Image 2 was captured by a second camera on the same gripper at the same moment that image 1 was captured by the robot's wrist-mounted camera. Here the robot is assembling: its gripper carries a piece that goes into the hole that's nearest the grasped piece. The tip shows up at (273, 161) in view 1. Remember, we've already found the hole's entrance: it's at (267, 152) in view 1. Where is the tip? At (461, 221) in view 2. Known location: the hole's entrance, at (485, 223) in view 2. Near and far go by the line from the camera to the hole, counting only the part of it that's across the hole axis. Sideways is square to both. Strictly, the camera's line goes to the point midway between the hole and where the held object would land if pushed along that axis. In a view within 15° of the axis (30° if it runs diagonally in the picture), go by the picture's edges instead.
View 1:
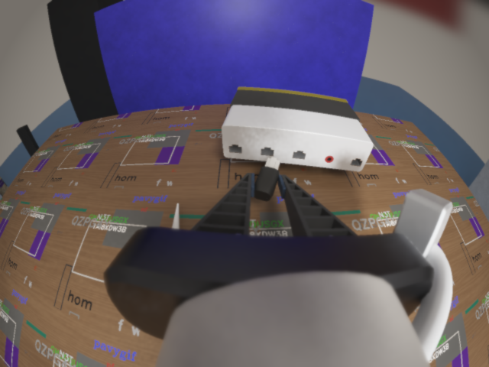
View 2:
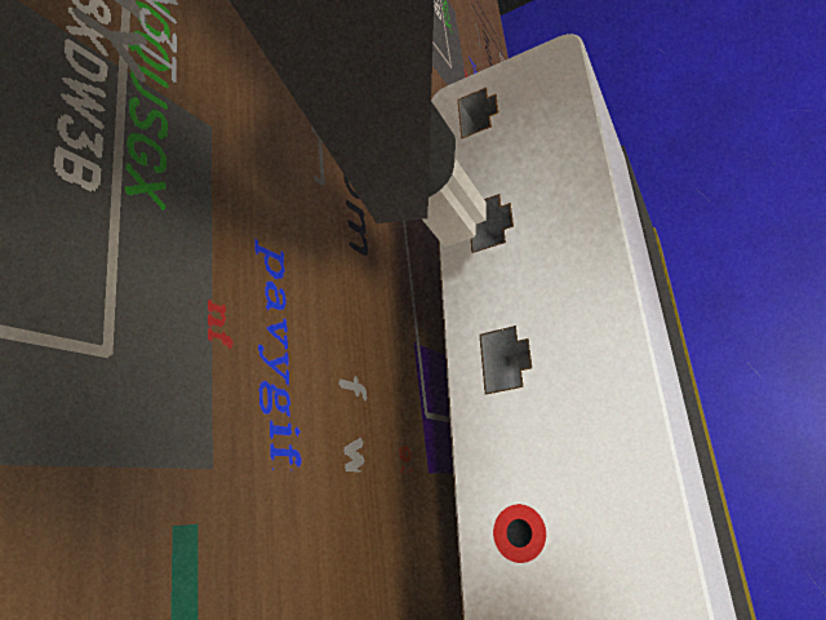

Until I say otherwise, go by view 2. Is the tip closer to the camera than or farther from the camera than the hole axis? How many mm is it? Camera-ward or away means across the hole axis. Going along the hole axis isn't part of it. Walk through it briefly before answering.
View 2: tip at (461, 221), hole at (485, 223)
View 1: tip at (273, 161), hole at (267, 152)
Let g be the gap along the axis, d the offset away from view 2's camera, and s the offset to the right in view 2
s ≈ -3.6 mm
In view 2 it looks 3.4 mm out along the axis: 0.62 g + 0.78 d + 0.02 s = 3.4
In view 1 it looks 6.8 mm across the axis (right is positive): -0.89 d - 0.45 s = 6.8
Solving: g = 12.9 mm, d = -5.8 mm
Answer: 5.8 mm closer

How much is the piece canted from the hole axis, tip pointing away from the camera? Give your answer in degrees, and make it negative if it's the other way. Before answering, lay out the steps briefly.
If it were straight, the piece would be seen about 40° from end-on
It's seen about 52° from end-on
Its tail end leans 52 - 40 = 12° farther from the camera, so its tip points closer to the camera
Answer: -12
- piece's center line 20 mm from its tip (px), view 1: (268, 176)
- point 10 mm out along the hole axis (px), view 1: (266, 158)
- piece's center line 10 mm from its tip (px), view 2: (436, 188)
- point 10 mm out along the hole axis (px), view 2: (467, 200)
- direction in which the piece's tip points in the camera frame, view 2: [0.53, 0.53, 0.66]
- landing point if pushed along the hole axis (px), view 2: (486, 250)
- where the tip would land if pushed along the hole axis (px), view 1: (274, 153)

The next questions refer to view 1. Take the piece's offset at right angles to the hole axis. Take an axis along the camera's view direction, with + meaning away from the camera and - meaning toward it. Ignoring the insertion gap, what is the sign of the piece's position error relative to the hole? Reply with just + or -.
+

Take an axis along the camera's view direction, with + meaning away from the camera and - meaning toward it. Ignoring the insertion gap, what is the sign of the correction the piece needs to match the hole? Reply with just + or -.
-

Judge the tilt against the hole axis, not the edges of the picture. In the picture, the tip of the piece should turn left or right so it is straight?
left
